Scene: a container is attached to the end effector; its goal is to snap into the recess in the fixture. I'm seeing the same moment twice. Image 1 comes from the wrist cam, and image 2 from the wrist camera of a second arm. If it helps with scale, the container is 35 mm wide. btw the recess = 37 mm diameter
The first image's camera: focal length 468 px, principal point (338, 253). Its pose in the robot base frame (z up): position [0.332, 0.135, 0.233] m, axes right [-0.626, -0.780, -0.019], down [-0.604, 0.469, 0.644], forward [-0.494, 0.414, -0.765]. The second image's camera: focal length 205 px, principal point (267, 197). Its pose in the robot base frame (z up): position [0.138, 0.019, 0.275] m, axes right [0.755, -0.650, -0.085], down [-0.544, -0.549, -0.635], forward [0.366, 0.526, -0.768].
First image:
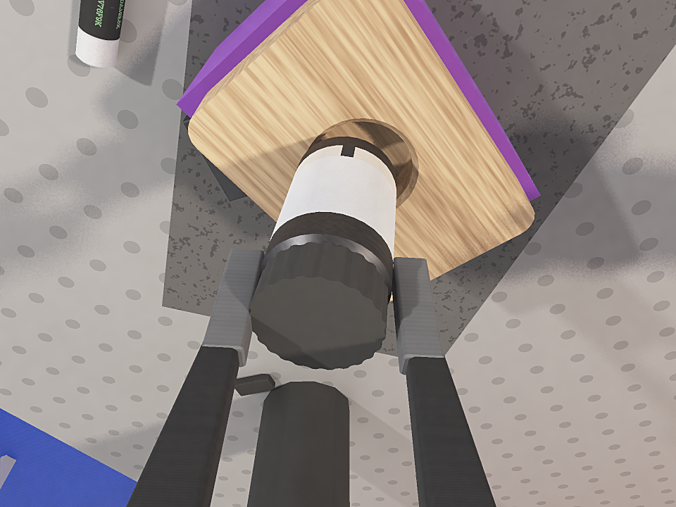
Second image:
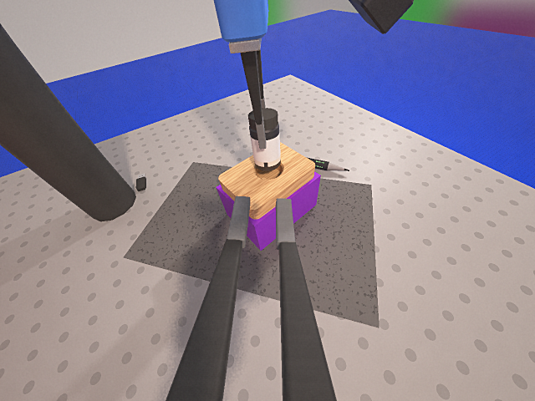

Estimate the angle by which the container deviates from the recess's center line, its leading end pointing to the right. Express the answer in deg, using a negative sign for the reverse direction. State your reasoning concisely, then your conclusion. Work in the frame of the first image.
Leading end at (346, 180)
50 mm back along its center line: (327, 276)
If it were straight, that would be at (345, 277)
The difference has a component of 18.8 px to the left
At about 3.72 px/mm, that's 18.8 / 3.72 = 5.1 mm
Its rear end leans asin(5.1 / 50) = 6° that way, so its leading end points to the right
Final answer: +6

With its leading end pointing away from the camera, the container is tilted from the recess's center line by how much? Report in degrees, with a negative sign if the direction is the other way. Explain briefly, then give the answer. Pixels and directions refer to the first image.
If it were straight, the container would be seen about 31° from end-on
It's seen about 31° from end-on
Its rear end leans 31 - 31 = 0°
Final answer: 0

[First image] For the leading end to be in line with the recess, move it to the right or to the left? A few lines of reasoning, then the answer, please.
Leading end at (346, 180), recess at (360, 173)
Gap along the axis ≈ 3.7 mm
Pushed straight in, it lands at (346, 174)
Its miss has a component of 14.0 px to the left
Scale that way ≈ 2.81 px/mm
Offset = 14.0 / 2.81 = 5.0 mm
Final answer: right
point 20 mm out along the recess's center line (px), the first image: (361, 204)
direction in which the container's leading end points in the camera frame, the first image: [0.12, -0.64, 0.76]
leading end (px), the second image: (267, 164)
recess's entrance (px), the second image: (268, 168)
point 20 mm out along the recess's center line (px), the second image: (267, 157)
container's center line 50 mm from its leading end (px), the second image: (264, 129)
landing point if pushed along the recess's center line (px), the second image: (268, 166)
